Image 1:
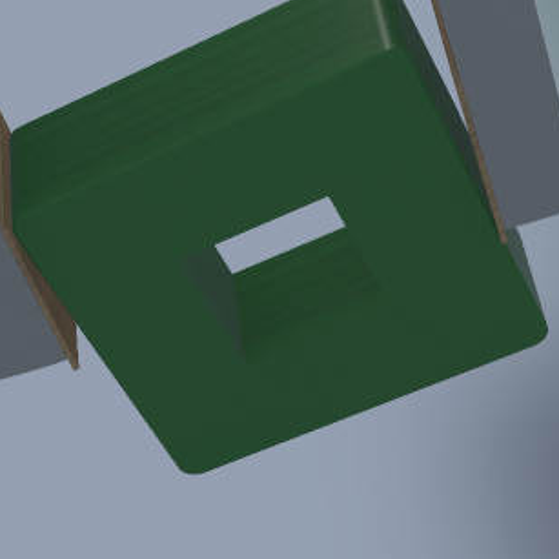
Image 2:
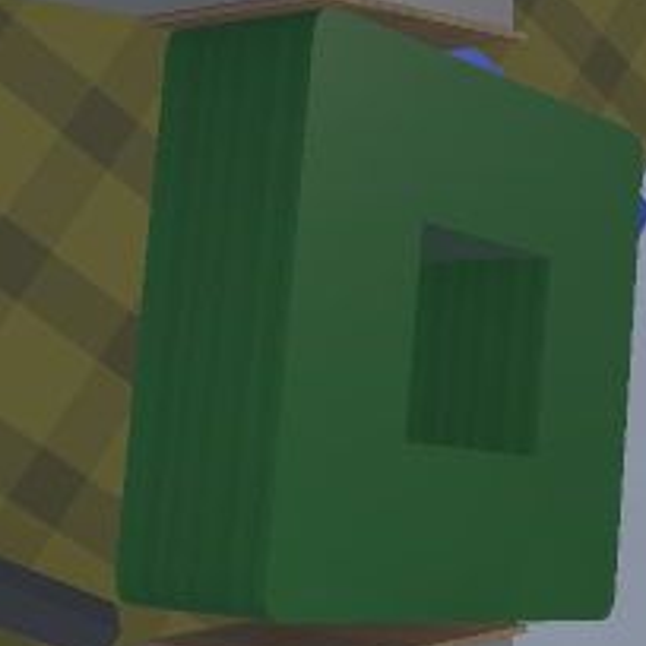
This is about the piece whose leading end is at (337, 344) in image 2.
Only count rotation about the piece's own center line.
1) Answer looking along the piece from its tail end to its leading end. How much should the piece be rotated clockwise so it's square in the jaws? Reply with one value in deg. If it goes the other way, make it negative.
-7
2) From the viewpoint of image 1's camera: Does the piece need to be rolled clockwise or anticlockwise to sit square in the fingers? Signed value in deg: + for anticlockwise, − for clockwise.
-7
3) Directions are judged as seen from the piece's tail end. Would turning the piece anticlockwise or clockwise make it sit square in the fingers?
anticlockwise
